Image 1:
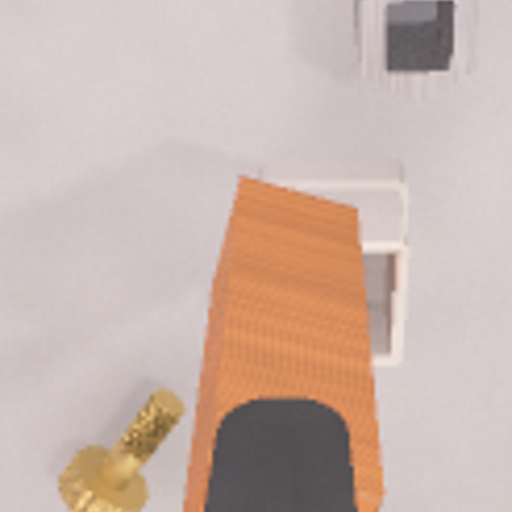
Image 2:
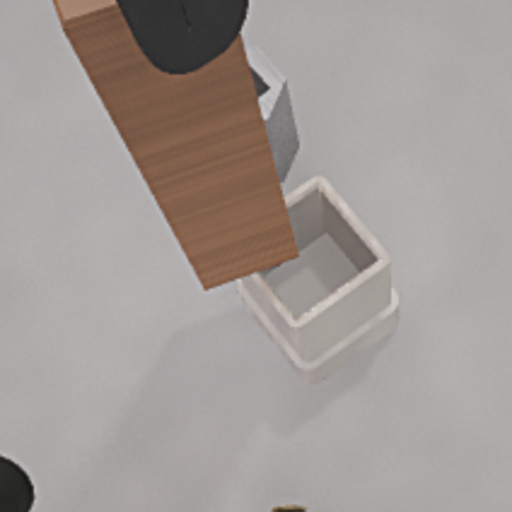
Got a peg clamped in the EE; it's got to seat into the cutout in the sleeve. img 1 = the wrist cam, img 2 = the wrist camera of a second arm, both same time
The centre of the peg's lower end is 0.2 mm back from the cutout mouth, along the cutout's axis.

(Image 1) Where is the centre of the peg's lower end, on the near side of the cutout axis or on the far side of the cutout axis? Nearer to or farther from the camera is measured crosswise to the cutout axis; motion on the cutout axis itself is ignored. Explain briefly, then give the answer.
Image 1: tip at (283,244), cutout at (335,306)
Image 2: tip at (236,232), cutout at (307,250)
Let g be the gap along the axis, d the offset away from image 1's camera, and s the offset to the right in image 1
s ≈ -11.1 mm
In image 1 it looks -13.4 mm out along the axis: 0.48 g + 0.88 d + 0.04 s = -13.4
In image 2 it looks 8.0 mm out along the axis: 0.44 g - 0.82 d + 0.38 s = 8.0
Solving: g = 0.2 mm, d = -14.8 mm
Answer: near side
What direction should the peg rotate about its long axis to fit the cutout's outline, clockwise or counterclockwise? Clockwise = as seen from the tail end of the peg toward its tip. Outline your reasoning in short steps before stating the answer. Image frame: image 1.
Across its tip, its midline runs from (229,230) to (335,259)
Matched to the cutout, that would run from (228,244) to (338,244)
So it's rolled about 16° clockwise
Answer: counterclockwise
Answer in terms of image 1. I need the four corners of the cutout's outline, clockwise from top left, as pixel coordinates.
(276,252), (397,252), (390,357), (278,357)
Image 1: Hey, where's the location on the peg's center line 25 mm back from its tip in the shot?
(281,302)
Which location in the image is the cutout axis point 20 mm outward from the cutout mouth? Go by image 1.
(337,354)
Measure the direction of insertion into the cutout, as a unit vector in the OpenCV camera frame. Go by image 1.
[0.00, -0.65, 0.76]
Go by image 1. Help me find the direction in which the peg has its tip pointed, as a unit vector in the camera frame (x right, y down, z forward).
[0.00, -0.65, 0.76]
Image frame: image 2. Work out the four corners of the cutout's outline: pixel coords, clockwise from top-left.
(236,241), (318,185), (379,258), (296,317)
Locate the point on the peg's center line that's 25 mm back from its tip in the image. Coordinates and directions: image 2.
(216,181)
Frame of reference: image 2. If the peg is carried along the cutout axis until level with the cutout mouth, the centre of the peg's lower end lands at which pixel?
(236,233)
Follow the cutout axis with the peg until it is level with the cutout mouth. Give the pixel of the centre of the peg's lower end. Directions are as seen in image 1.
(283,244)
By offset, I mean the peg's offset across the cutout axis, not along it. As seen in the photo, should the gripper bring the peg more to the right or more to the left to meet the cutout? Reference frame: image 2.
It should bring it more to the right.
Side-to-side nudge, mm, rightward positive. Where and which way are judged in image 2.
15.5 mm
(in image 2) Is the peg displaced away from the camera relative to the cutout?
Yes
